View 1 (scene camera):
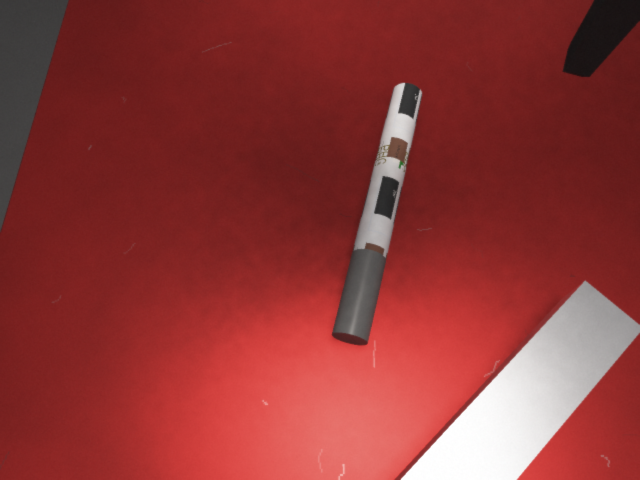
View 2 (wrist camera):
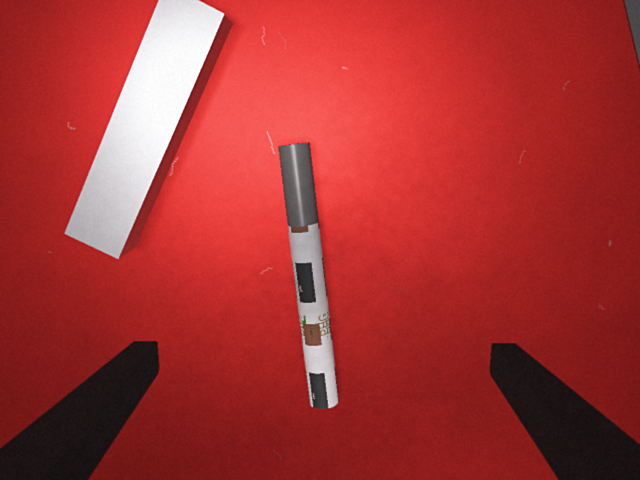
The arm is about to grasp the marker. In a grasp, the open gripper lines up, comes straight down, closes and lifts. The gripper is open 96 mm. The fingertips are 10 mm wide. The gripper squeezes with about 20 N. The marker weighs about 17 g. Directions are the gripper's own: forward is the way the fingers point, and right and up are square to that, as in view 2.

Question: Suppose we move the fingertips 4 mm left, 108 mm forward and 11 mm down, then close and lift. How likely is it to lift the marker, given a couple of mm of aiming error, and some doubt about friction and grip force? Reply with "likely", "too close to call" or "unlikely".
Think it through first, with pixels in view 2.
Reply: Open fingertips: (219, 281) and (412, 282)
Their height above the table: 20 mm
Way in: clear.
Between the pads: nothing. They close 4 mm short of it.
Answer: unlikely

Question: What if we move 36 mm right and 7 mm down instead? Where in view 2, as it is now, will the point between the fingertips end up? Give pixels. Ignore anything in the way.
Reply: (447, 380)

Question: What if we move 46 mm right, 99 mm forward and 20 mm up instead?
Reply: (423, 225)

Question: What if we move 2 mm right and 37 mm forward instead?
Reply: (330, 311)

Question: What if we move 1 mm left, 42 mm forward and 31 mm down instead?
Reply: (320, 383)
